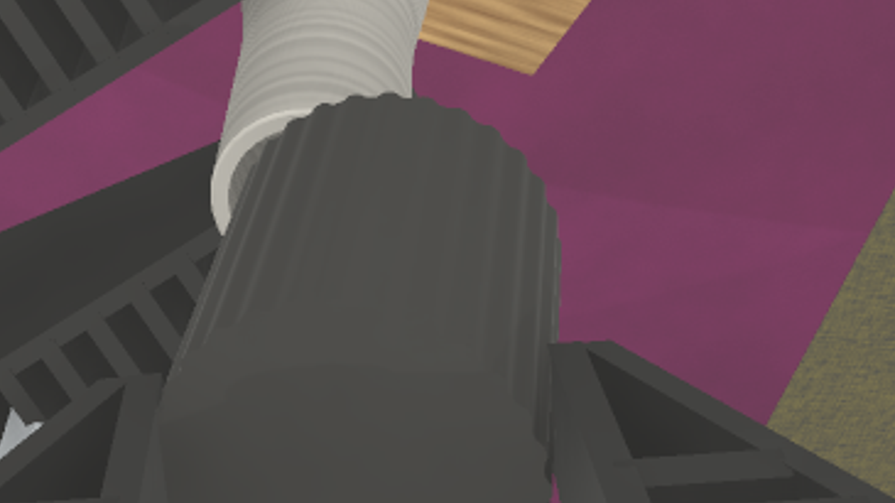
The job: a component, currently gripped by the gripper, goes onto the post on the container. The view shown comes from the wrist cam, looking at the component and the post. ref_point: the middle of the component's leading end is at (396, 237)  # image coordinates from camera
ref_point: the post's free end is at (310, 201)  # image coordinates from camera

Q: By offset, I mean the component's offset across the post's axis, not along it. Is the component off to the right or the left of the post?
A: It's off to the right.
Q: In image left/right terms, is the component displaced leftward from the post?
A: No
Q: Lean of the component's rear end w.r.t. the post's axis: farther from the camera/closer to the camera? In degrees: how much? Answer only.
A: 1° farther
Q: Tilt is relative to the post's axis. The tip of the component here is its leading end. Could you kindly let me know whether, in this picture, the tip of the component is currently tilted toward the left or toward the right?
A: The tip is tilted toward the right.
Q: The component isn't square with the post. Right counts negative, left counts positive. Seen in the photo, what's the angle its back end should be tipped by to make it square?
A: -6°
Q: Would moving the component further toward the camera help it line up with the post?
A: No
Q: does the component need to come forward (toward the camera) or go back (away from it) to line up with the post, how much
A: back, 2.5 mm
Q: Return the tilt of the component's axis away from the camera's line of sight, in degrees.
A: 33
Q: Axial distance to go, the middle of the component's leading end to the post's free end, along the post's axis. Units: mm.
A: 7.2 mm
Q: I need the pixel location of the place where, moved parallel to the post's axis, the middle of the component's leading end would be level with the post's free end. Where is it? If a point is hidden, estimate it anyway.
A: (397, 173)
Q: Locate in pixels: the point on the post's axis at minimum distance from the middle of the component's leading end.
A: (303, 267)
